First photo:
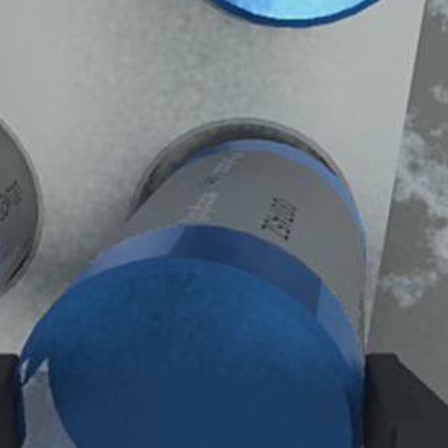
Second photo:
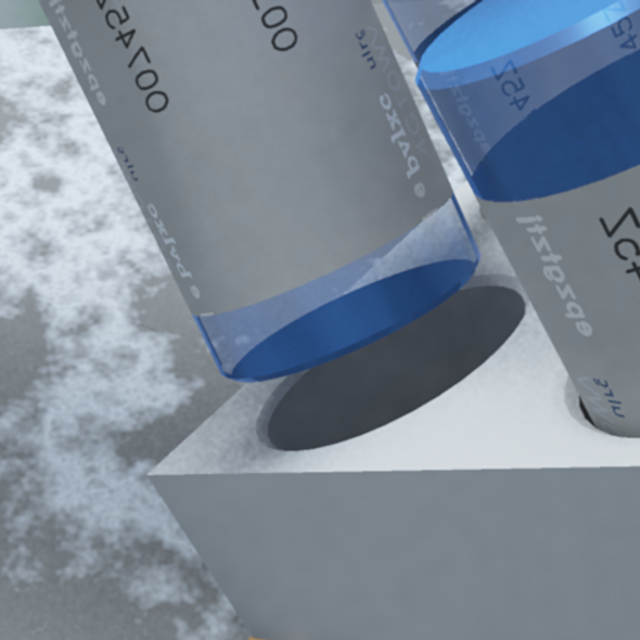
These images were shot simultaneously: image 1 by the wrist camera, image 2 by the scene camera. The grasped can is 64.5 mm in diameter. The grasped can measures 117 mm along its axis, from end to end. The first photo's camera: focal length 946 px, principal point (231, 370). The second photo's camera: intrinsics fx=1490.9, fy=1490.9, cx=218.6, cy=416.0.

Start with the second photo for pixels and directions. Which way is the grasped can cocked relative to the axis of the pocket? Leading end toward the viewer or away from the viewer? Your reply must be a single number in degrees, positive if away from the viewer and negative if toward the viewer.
-6

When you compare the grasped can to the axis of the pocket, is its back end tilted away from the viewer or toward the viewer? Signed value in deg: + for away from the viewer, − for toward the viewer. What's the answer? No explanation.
6

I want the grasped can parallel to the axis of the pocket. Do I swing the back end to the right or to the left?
left

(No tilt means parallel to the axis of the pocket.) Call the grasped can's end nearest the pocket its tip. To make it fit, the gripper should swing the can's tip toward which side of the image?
Right

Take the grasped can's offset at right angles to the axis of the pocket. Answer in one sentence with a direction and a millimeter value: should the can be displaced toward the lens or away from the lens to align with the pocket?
It should be displaced 1.7 mm away from the lens.

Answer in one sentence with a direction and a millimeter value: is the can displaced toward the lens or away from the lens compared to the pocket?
It is displaced 1.7 mm toward the lens.

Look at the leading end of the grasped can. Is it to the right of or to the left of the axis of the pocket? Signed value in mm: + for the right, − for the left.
-2.8
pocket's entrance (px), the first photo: (242, 236)
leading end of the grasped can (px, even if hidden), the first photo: (254, 250)
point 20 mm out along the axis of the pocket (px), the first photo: (243, 254)
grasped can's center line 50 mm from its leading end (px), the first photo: (231, 308)
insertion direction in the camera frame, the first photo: [0.00, -0.39, 0.92]
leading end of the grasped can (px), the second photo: (351, 319)
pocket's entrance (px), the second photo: (388, 359)
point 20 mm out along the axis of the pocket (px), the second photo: (347, 287)
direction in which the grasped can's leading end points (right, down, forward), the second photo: [0.43, 0.87, 0.23]
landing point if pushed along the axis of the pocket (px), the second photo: (379, 367)
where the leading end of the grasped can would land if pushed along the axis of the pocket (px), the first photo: (253, 238)

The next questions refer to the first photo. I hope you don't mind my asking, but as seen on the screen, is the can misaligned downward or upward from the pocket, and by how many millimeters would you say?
Downward, 0.7 mm

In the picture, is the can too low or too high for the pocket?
It's too low in the picture.

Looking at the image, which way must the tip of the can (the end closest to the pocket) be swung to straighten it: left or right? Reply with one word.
left

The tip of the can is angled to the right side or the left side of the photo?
It is angled to the right side.
